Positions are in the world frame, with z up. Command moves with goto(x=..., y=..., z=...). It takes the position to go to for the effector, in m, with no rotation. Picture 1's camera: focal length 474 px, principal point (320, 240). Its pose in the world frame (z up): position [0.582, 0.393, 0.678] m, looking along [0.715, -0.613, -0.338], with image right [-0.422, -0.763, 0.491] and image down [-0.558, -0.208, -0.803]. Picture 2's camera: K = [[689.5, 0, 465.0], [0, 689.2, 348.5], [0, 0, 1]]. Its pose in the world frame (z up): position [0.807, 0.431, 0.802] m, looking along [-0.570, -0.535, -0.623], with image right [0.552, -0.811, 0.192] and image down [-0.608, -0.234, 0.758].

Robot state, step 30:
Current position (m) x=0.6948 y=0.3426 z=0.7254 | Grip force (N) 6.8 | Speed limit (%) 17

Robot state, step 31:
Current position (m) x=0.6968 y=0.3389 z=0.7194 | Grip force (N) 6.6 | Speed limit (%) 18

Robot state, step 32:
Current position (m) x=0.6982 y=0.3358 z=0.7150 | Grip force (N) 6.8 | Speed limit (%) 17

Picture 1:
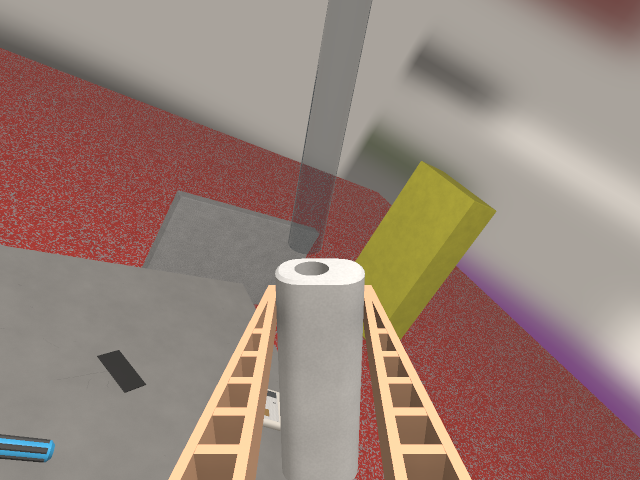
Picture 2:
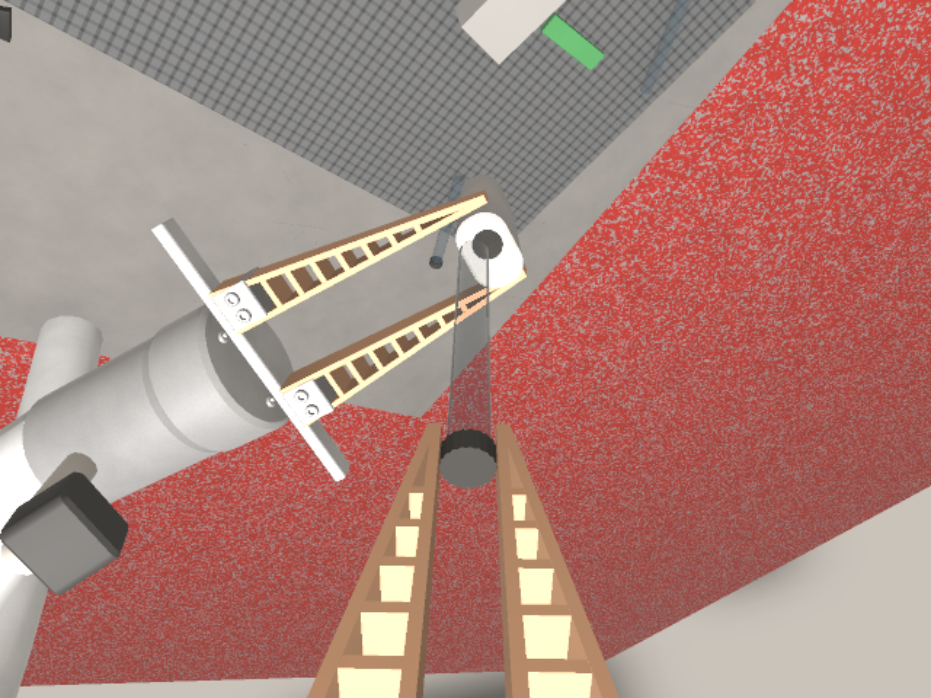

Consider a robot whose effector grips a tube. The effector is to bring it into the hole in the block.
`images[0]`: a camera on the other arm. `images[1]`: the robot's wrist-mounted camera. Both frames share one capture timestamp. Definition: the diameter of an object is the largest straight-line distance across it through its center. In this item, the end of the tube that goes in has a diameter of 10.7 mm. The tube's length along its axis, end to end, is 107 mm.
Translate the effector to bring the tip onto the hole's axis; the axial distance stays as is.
goto(x=0.7012, y=0.3319, z=0.7159)
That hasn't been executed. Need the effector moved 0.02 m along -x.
goto(x=0.6782, y=0.3358, z=0.7150)
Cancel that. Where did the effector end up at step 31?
x=0.6968 y=0.3389 z=0.7194
